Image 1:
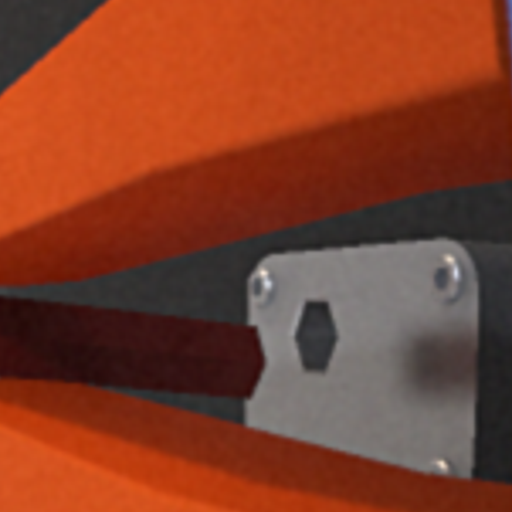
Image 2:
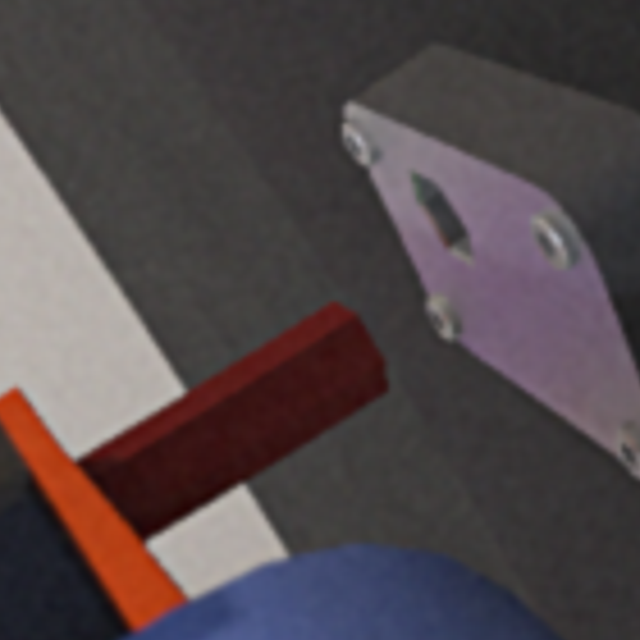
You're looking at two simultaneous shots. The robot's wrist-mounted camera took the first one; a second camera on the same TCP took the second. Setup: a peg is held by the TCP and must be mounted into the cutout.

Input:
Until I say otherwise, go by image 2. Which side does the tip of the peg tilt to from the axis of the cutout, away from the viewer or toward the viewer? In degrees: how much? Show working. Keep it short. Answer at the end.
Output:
If it were straight, the peg would be seen about 79° from end-on
It's seen about 73° from end-on
Its back end leans 79 - 73 = 6° toward the viewer, so its tip points away from the viewer
Final answer: 6 degrees away
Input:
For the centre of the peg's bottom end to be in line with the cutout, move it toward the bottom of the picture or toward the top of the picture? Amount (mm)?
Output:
6.8 mm up
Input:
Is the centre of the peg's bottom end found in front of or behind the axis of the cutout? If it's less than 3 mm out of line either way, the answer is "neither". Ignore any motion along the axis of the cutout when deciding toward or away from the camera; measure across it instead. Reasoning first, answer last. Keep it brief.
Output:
Image 2: tip at [361, 345], cutout at [442, 218]
Image 1: tip at [242, 362], cutout at [313, 336]
Let g be the gap along the axis, d the offset away from image 2's camera, and s the offset downward in image 2
s ≈ 6.8 mm
In image 2 it looks 15.9 mm out along the axis: 0.96 g + 0.28 d = 15.9
In image 1 it looks 4.1 mm across the axis (down is positive): 0.48 d + 0.88 s = 4.1
Solving: g = 17.7 mm, d = -3.9 mm
Final answer: in front
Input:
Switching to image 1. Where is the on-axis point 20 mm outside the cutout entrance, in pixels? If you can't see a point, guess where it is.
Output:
[207, 333]
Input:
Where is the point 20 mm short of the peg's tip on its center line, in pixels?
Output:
[128, 350]
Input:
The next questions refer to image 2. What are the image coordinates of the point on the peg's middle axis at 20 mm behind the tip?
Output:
[217, 436]
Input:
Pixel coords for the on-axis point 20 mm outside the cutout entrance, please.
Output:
[308, 310]
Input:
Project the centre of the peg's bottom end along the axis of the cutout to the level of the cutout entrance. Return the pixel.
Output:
[481, 261]
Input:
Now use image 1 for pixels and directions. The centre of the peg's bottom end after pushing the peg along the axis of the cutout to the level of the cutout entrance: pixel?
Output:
[336, 363]
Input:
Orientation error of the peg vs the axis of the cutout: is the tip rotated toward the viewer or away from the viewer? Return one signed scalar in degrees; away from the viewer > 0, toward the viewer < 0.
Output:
4
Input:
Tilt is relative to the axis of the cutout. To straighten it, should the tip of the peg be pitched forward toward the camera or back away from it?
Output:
The tip should be pitched forward toward the camera.
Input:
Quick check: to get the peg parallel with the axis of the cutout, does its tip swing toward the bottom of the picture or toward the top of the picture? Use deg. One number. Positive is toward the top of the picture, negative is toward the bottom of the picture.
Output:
4
